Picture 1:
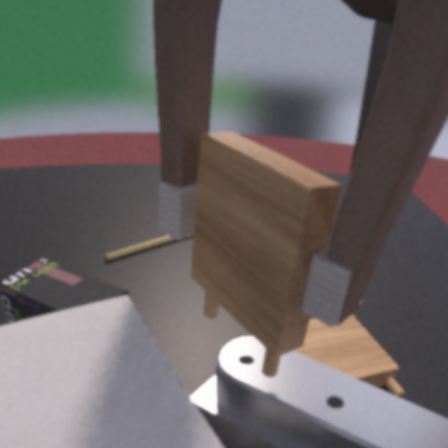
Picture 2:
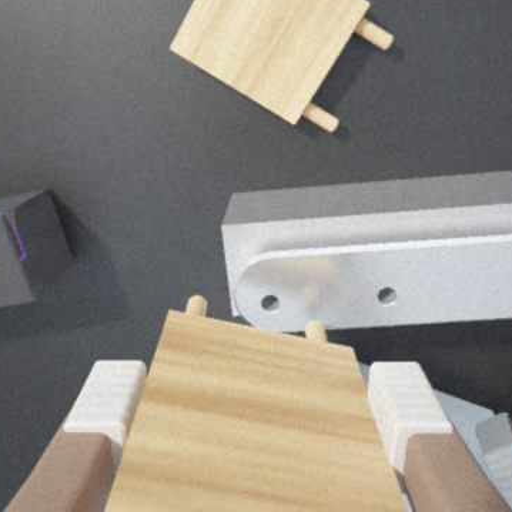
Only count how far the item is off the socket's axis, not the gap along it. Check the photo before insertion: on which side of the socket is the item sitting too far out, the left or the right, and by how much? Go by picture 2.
The left, 18.0 mm
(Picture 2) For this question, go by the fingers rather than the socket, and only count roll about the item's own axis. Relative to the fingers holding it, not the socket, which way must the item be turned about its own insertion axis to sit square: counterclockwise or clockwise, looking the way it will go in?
Counterclockwise
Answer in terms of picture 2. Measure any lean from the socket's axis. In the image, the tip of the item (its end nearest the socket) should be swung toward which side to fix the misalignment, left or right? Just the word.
right
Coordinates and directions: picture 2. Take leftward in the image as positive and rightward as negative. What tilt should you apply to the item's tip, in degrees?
-4°
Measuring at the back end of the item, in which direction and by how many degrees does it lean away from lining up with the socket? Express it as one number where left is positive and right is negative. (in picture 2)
-4°
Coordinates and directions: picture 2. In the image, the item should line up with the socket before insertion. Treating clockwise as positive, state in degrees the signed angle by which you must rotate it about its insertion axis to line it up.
-20°
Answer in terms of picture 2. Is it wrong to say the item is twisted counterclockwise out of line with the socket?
Yes
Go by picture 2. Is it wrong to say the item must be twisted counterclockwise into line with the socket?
No
